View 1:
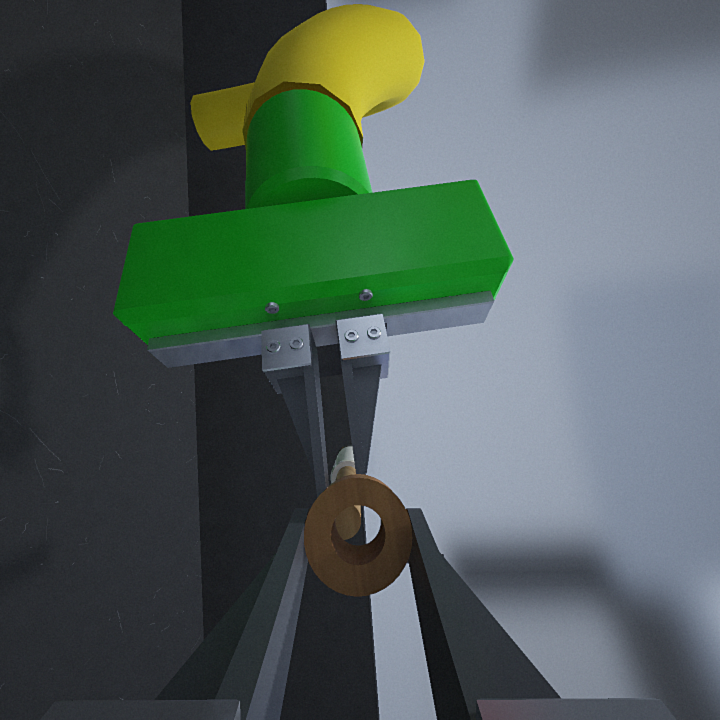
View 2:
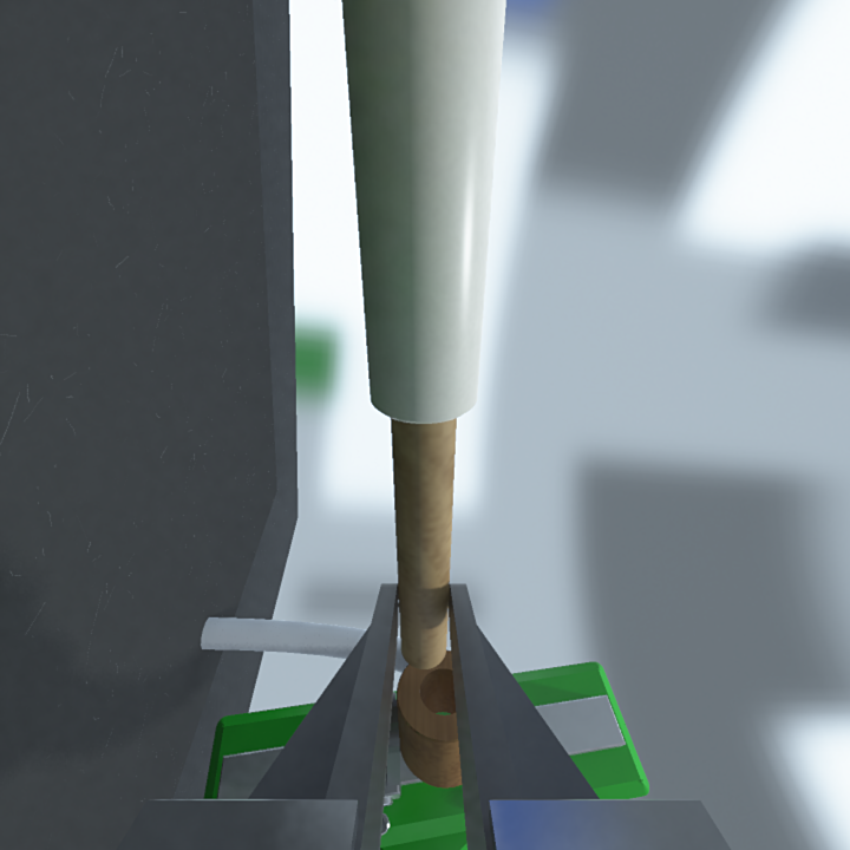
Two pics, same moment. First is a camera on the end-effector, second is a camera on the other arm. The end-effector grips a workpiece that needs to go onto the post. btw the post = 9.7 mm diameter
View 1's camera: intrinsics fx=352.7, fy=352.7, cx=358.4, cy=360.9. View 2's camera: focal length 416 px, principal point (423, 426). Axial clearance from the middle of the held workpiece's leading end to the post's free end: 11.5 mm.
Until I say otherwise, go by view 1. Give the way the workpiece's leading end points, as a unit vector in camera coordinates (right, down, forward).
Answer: [0.00, 0.26, 0.97]
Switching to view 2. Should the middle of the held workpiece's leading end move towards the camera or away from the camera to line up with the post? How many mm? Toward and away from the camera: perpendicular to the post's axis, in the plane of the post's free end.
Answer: away, 3 mm
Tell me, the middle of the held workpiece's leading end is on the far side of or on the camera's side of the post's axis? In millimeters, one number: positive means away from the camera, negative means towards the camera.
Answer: -3
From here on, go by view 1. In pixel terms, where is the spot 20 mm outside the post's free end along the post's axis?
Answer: (339, 551)
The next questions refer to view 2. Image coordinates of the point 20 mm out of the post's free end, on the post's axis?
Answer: (423, 697)
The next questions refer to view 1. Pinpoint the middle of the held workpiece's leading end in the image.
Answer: (358, 520)
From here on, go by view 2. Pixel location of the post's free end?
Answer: (423, 646)
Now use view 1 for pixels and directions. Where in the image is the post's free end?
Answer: (342, 520)
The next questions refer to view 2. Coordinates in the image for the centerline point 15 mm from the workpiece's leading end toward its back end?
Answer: (443, 734)
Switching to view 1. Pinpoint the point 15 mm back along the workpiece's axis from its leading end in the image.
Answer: (358, 534)
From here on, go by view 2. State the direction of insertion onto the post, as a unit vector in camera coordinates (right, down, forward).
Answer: [0.00, -0.86, -0.50]
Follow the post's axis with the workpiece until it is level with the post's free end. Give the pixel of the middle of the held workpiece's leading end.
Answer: (445, 660)
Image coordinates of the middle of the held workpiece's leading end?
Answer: (443, 690)
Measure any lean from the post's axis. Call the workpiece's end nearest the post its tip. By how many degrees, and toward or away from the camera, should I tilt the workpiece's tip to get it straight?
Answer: 8 degrees, toward the camera.
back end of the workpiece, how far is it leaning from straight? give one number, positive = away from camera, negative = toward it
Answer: -8°
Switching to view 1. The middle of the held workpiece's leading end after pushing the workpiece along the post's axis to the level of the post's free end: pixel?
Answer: (357, 506)
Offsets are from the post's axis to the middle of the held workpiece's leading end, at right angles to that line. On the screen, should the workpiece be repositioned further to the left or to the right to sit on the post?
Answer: It should be repositioned further to the left.
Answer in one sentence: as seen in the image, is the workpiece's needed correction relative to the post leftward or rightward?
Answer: Its needed correction is leftward.
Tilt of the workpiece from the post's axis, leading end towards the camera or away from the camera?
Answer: away
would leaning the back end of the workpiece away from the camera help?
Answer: yes
